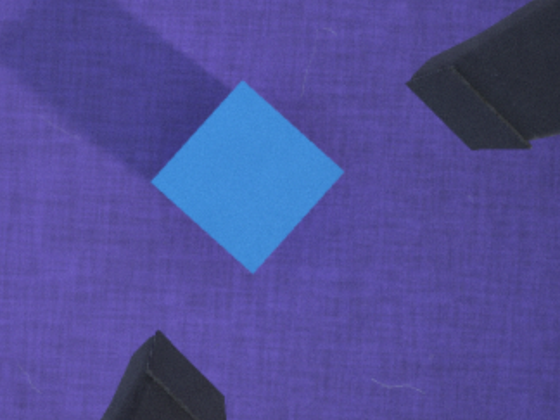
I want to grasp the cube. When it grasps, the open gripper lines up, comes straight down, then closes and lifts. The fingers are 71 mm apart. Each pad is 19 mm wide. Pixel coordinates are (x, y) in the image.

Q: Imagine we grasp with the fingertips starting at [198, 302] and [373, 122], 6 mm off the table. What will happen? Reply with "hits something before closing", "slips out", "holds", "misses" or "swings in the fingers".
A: holds
